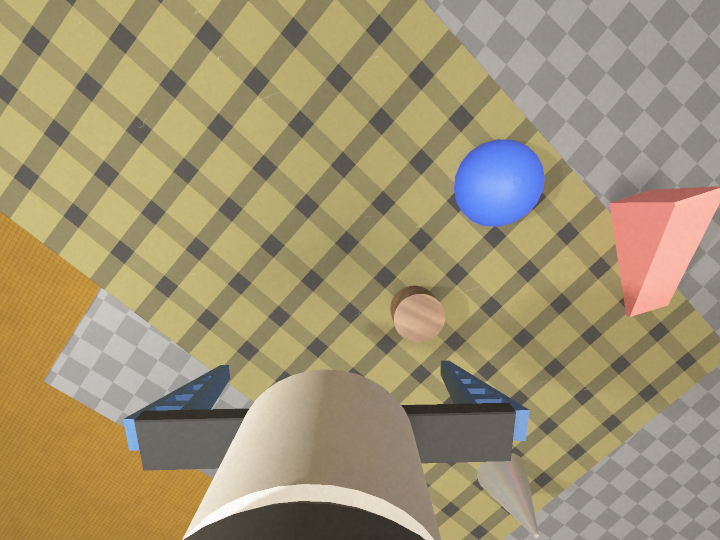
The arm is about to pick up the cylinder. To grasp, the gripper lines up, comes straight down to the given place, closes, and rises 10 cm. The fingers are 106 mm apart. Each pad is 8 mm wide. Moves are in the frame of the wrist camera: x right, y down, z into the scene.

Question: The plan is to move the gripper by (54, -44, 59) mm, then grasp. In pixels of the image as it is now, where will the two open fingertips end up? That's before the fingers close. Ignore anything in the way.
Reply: (344, 280) and (495, 277)

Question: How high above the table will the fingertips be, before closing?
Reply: 8 mm

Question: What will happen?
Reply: The fingers miss it, and close on air.

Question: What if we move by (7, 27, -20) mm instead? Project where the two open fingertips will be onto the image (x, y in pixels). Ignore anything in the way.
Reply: (225, 448) and (467, 442)

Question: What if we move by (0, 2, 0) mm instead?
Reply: (229, 376) and (440, 371)

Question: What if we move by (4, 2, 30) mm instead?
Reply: (256, 358) and (433, 354)

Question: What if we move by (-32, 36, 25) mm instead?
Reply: (192, 420) and (374, 415)

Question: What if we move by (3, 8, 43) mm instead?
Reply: (262, 361) and (427, 358)

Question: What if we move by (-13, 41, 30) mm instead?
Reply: (229, 423) and (406, 419)
